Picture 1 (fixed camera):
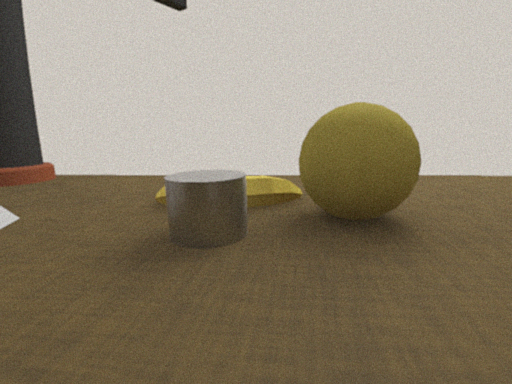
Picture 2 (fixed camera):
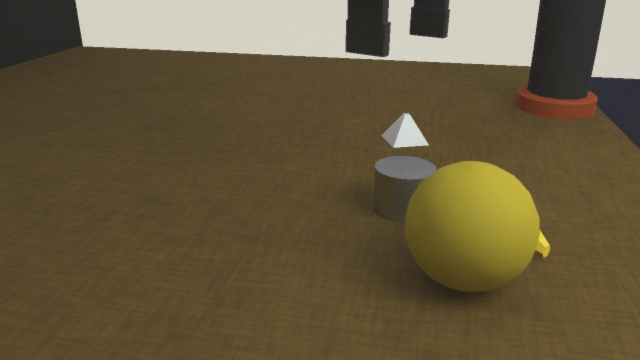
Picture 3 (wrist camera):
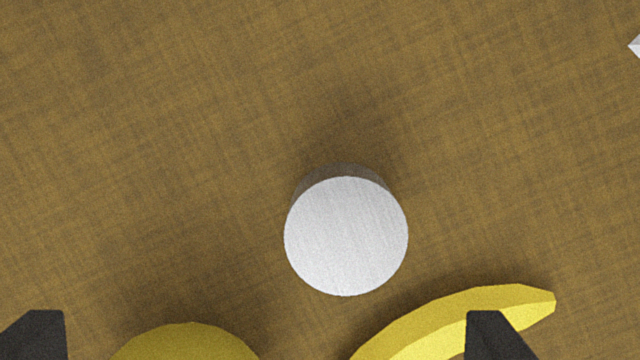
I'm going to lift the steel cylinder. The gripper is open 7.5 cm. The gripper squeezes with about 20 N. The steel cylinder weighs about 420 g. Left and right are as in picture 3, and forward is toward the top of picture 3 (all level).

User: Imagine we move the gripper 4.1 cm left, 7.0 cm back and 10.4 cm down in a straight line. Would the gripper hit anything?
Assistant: Yes
